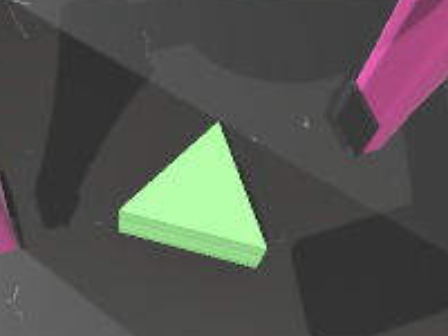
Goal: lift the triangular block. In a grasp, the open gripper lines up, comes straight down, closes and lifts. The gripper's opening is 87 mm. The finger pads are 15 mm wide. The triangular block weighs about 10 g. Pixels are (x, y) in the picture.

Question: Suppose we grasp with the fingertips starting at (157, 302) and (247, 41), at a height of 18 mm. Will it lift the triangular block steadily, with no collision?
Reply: No.
